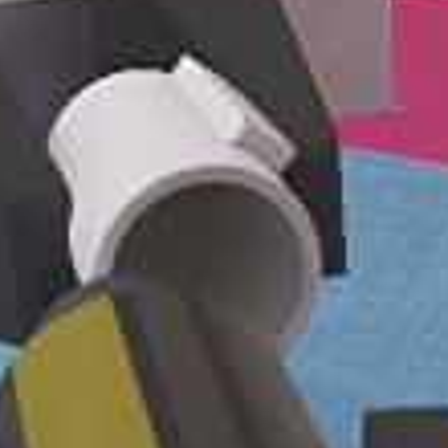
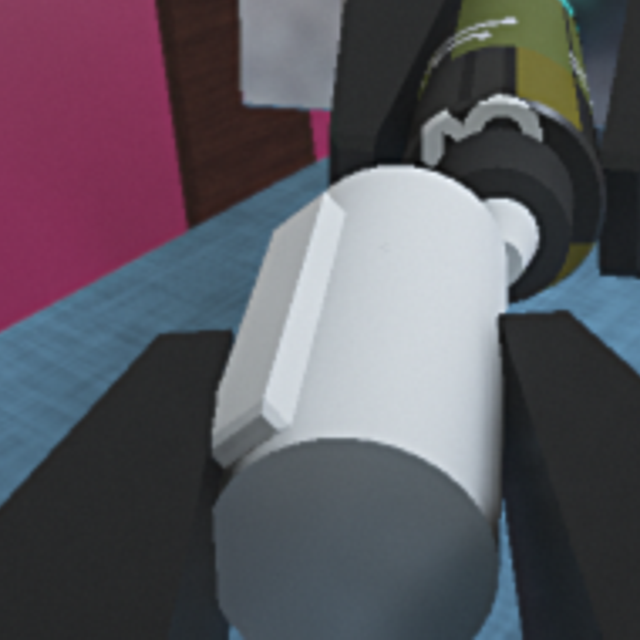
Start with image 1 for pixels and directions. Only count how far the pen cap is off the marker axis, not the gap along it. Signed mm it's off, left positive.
-8.4 mm

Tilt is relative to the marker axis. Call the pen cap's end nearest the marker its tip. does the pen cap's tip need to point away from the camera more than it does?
yes
